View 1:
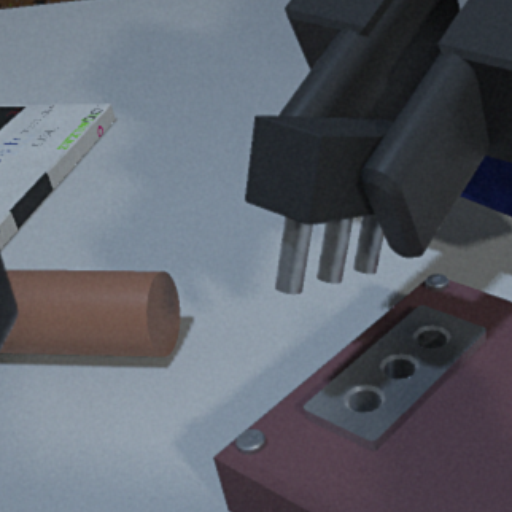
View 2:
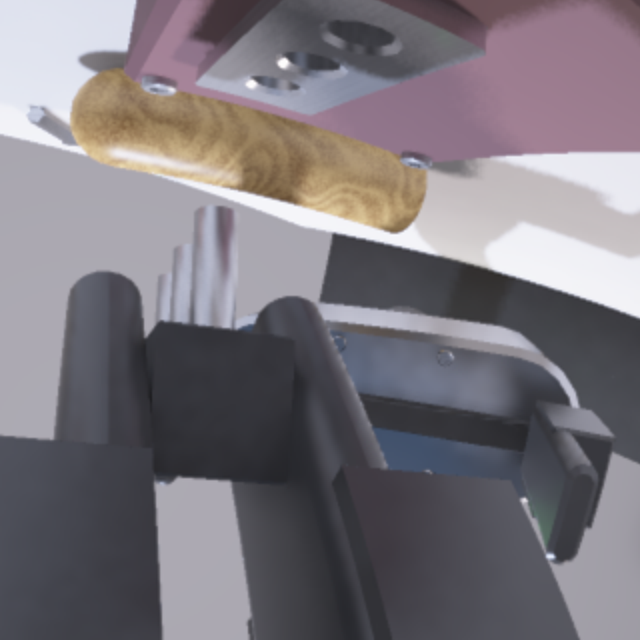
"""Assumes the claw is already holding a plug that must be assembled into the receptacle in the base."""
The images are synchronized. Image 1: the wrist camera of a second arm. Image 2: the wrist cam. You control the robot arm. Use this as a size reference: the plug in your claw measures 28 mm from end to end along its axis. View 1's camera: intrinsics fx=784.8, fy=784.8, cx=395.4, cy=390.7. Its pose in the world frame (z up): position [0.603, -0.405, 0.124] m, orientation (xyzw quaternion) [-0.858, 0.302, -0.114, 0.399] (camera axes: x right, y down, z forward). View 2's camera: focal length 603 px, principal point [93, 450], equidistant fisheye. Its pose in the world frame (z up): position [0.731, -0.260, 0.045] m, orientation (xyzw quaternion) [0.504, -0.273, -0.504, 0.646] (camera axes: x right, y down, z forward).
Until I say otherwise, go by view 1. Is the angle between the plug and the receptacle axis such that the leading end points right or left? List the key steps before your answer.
Leading end at [329, 279]
20 mm back along its center line: [348, 170]
If it were straight, that would be at [317, 178]
The difference has a component of 30.8 px right
At about 5.86 px/mm, that's 30.8 / 5.86 = 5.3 mm
Its rear end leans asin(5.3 / 20) = 15° that way, so its leading end points left
Final answer: Left

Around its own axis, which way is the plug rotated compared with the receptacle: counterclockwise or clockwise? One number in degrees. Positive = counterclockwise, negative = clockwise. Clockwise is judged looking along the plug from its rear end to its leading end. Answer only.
3

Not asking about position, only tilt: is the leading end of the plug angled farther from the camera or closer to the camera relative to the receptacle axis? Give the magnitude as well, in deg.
15° closer

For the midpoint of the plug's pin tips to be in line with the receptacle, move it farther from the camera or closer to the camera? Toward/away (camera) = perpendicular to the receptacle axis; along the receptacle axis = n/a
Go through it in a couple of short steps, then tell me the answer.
View 1: leading end at [329, 279], receptacle at [399, 366]
View 2: leading end at [192, 251], receptacle at [311, 65]
Let g be the gap along the axis, d the offset away from view 1's camera, and s the offset to the right in view 1
s ≈ -12.2 mm
In view 1 it looks 16.8 mm out along the axis: 0.78 g + 0.63 d + 0.03 s = 16.8
In view 2 it looks 25.0 mm out along the axis: 0.94 g - 0.32 d - 0.11 s = 25.0
Solving: g = 24.2 mm, d = -2.8 mm
Final answer: Farther
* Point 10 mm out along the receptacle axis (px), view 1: [397, 327]
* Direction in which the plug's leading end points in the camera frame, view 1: [-0.20, 0.89, 0.41]
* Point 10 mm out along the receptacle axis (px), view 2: [298, 146]
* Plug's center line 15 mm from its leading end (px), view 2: [185, 369]
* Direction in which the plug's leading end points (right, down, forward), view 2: [0.08, -1.00, 0.01]
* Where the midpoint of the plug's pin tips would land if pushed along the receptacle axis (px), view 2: [223, 68]
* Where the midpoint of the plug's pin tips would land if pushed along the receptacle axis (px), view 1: [341, 379]

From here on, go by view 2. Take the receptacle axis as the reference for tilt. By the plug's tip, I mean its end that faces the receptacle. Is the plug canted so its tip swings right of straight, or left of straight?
Left
